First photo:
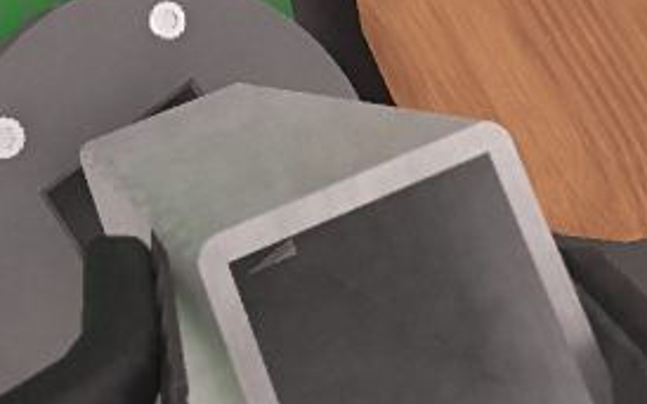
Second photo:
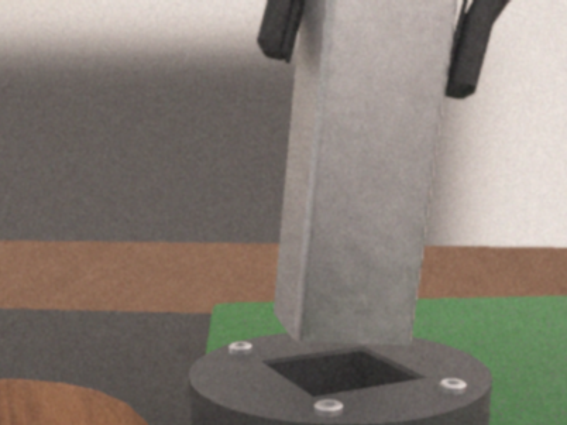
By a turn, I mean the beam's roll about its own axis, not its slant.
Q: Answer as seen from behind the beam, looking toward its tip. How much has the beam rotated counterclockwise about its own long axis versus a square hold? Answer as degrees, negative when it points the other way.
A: +21
